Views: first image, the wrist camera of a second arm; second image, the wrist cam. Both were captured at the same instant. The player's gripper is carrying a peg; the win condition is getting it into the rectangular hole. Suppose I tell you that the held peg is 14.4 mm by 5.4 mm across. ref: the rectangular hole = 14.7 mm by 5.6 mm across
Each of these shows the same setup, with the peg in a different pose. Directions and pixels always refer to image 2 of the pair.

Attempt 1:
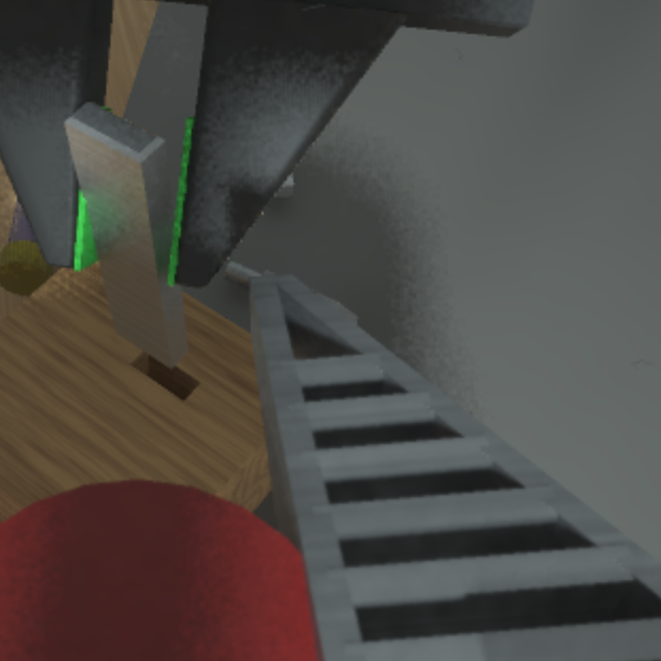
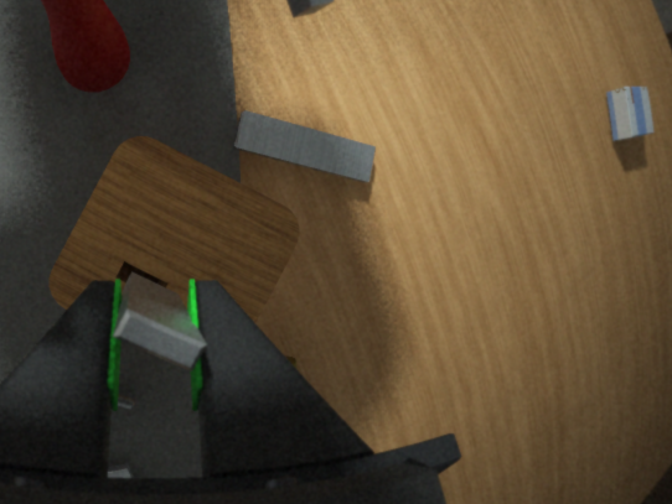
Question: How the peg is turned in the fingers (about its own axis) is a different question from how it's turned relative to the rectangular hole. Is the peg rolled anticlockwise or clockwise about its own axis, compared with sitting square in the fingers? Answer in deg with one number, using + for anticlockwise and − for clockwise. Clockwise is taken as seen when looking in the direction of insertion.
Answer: -26.3
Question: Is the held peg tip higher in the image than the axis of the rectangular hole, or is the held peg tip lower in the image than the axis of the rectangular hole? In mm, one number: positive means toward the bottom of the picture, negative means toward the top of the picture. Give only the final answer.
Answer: +1
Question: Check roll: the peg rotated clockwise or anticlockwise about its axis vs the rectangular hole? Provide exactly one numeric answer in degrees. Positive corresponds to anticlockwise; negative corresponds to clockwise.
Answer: +1.2

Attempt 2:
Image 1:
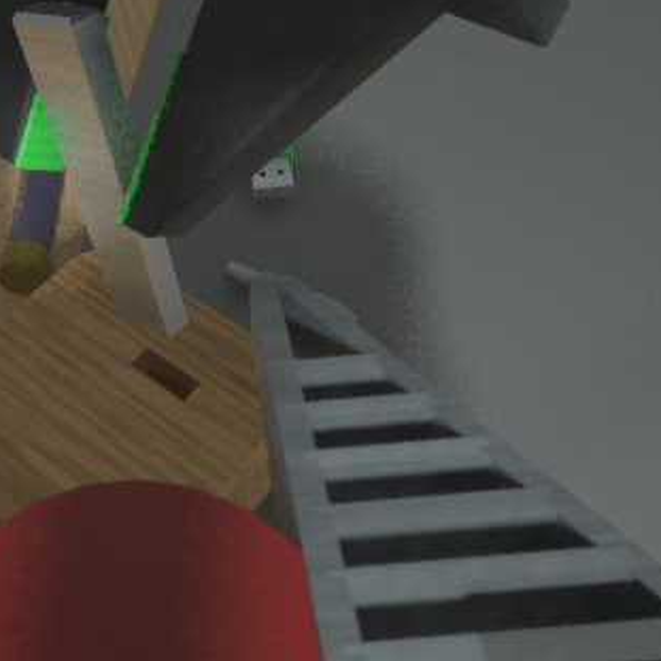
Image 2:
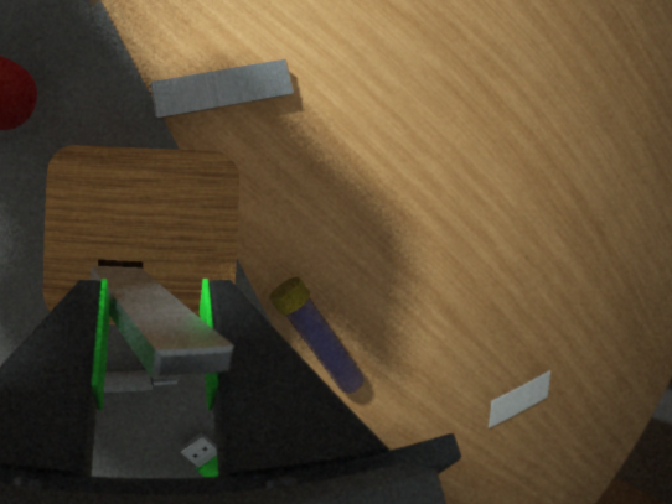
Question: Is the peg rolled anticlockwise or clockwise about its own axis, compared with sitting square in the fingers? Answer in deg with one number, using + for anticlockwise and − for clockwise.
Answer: -6.8
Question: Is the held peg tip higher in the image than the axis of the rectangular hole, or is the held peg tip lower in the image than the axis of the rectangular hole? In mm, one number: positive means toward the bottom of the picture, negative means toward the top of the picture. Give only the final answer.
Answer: -2
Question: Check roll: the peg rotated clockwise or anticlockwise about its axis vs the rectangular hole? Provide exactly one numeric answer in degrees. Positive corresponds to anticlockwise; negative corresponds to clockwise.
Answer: -3.7
